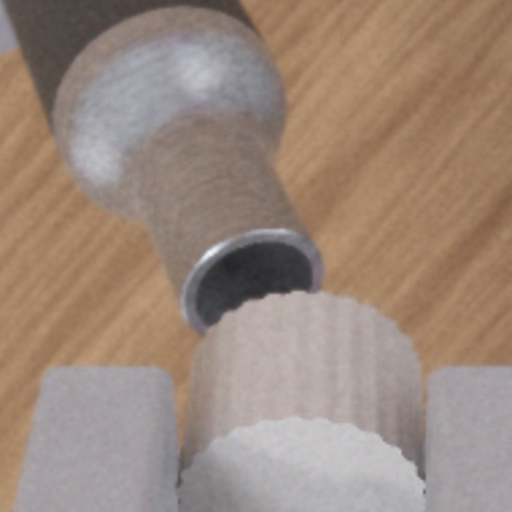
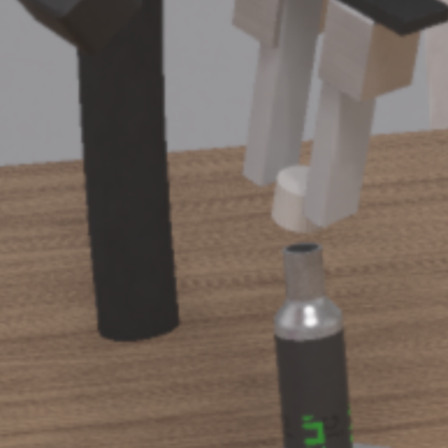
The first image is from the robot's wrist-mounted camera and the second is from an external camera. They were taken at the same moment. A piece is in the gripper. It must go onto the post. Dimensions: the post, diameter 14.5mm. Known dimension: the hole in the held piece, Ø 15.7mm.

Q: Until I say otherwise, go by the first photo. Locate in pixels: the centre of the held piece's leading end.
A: x=306, y=378

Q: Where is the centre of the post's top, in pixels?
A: x=254, y=289

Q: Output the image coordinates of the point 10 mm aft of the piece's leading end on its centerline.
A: x=303, y=457

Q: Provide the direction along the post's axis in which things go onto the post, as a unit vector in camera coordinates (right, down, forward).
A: [-0.35, -0.64, 0.69]

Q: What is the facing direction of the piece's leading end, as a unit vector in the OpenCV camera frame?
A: [0.00, -0.63, 0.77]

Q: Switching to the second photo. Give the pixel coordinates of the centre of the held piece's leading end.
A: x=301, y=217

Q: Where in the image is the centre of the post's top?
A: x=302, y=247

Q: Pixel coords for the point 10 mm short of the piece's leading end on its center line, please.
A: x=304, y=193

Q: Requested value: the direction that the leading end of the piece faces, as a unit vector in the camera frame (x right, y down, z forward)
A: [-0.19, 0.87, 0.45]

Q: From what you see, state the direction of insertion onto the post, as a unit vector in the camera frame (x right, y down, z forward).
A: [0.05, 0.98, 0.21]

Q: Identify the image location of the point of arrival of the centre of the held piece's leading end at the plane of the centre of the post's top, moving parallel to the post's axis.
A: x=303, y=246

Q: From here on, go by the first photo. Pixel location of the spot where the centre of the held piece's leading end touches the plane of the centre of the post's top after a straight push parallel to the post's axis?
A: x=268, y=300

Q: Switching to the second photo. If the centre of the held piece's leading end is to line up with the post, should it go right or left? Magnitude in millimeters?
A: 1 mm left

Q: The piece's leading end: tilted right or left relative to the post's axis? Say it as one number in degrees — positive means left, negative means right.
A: 11.2

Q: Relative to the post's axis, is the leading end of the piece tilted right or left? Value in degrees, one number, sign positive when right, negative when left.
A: -11.2

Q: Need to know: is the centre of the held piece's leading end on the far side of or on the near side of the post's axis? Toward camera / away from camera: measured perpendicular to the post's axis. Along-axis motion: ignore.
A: Far side

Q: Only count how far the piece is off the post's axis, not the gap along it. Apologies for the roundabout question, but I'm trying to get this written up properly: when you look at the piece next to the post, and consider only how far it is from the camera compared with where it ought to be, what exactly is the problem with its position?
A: It's too far from the camera

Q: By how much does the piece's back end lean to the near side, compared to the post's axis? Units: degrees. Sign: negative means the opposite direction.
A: 17.5

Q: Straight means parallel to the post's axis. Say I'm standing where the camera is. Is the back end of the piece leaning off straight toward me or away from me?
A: Toward

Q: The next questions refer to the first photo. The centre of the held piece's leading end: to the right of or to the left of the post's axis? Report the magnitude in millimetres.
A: 1 mm right

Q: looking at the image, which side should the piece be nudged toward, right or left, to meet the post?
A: left
